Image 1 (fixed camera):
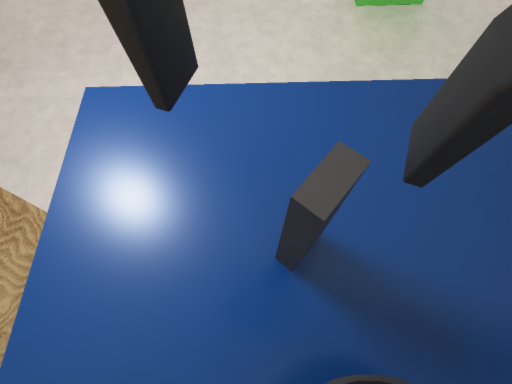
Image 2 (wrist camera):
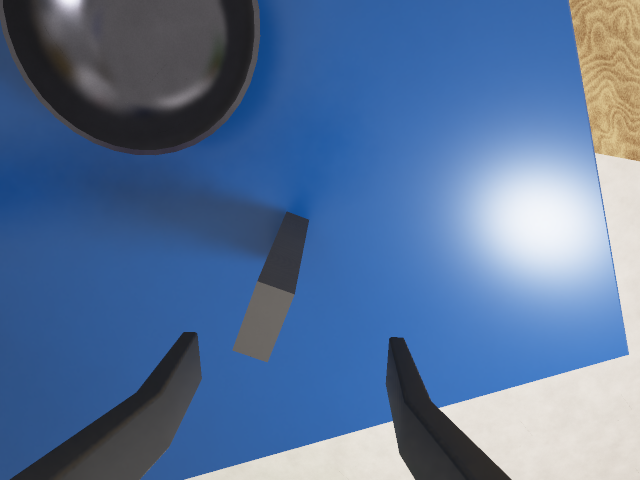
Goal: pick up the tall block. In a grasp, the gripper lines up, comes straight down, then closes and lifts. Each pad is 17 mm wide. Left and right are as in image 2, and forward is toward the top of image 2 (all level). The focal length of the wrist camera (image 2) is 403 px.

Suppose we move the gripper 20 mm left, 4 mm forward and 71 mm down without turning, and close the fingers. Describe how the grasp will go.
A finger catches its edge, and pushes it aside.

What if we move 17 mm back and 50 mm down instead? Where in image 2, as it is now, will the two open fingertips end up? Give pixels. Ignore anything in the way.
(239, 320) and (369, 324)

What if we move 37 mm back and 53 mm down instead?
(243, 358) and (367, 361)

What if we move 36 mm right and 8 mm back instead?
(319, 381) and (505, 386)

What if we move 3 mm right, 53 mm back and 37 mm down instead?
(246, 412) and (377, 416)

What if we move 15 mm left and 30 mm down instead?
(183, 307) and (334, 311)

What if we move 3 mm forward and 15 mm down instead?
(213, 323) and (381, 327)

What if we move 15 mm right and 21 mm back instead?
(254, 413) and (433, 419)

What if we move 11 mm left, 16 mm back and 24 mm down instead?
(194, 356) and (346, 360)
